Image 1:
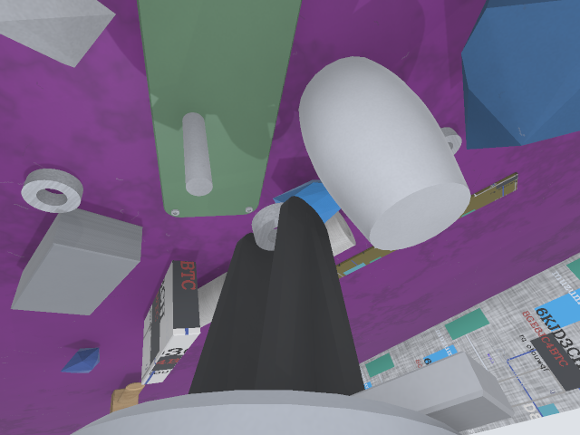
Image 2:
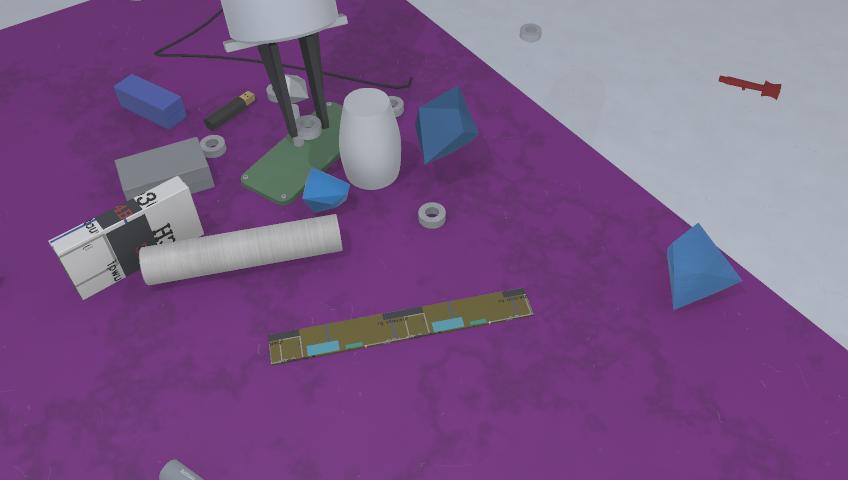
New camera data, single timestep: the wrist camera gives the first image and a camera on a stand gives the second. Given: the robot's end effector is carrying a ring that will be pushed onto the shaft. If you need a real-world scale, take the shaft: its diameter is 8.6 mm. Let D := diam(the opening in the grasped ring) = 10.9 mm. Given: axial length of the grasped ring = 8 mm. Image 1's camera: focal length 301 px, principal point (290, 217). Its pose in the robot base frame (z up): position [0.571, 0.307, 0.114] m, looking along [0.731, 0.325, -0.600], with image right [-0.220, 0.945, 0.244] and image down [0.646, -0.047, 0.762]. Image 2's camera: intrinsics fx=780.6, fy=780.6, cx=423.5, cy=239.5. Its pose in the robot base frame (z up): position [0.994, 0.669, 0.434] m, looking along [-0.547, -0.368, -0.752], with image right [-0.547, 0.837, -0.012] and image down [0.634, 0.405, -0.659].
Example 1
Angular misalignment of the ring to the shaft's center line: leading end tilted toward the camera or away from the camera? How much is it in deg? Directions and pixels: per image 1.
2.4 degrees away
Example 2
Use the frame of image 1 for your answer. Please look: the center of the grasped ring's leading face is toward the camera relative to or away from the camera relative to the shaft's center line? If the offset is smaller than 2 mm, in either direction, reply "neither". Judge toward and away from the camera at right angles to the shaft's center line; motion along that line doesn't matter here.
Away
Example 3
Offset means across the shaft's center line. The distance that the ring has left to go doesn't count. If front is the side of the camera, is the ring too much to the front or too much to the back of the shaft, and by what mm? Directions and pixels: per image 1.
Too much to the back, 24.1 mm.
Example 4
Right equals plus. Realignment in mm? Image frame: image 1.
-25.0 mm
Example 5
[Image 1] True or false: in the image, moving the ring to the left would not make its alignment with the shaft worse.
True
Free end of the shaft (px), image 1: (199, 187)
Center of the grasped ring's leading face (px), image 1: (276, 220)
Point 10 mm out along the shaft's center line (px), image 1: (201, 209)
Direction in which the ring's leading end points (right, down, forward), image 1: [-0.27, -0.73, 0.63]
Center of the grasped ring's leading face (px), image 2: (308, 131)
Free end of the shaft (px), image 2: (292, 107)
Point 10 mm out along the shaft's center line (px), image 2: (291, 97)
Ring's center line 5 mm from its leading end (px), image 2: (307, 126)
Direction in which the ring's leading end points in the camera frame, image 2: [-0.03, 0.68, 0.73]
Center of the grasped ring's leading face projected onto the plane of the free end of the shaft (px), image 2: (308, 133)
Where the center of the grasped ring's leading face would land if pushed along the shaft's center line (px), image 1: (275, 217)
